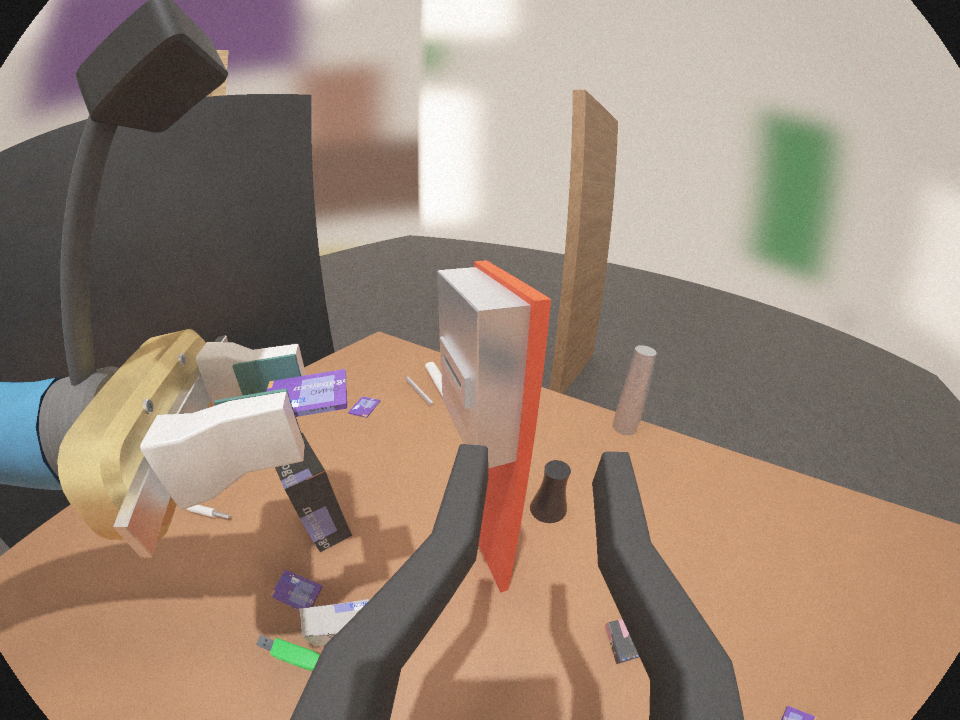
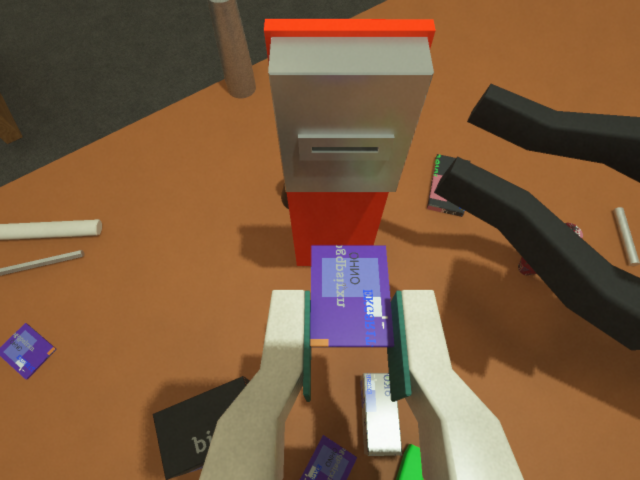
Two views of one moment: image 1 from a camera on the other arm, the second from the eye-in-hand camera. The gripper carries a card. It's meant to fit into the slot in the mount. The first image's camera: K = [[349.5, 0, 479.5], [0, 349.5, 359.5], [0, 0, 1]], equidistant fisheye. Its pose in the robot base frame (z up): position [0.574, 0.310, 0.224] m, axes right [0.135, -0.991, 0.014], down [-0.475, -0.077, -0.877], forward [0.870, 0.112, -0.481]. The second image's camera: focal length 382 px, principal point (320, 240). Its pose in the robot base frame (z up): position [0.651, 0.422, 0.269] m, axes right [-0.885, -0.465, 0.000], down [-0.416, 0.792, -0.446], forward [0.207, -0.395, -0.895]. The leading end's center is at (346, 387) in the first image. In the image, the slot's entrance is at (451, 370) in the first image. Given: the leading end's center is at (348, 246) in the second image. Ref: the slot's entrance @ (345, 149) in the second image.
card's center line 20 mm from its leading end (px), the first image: (294, 395)
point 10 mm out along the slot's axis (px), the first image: (425, 374)
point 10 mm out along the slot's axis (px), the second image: (345, 171)
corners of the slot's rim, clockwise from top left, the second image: (312, 147), (378, 147), (377, 152), (312, 151)
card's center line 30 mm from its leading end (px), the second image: (351, 339)
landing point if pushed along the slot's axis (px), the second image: (345, 149)
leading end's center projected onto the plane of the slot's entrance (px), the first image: (451, 370)
